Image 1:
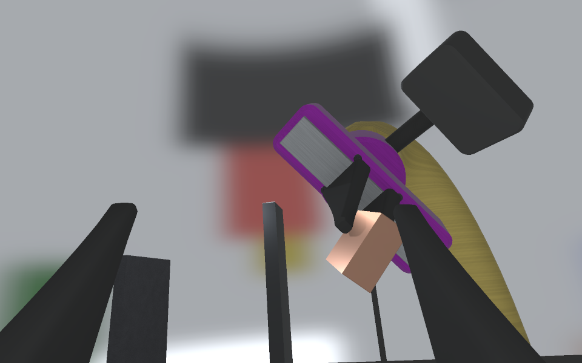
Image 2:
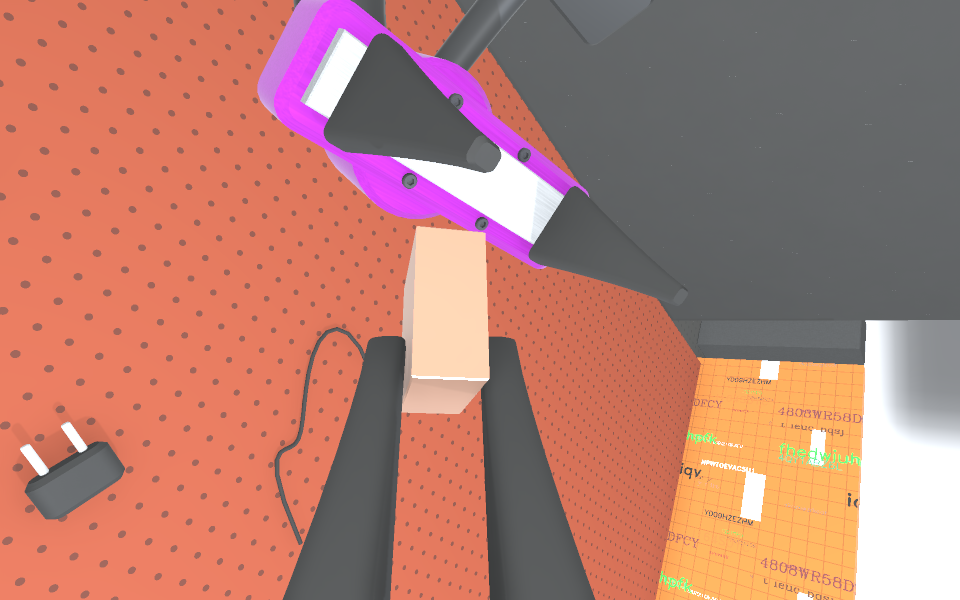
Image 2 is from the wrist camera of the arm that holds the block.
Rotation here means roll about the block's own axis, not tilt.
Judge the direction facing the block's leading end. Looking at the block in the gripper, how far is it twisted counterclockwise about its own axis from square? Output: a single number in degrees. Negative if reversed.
8

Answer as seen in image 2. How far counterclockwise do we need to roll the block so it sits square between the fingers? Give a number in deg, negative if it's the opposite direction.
8
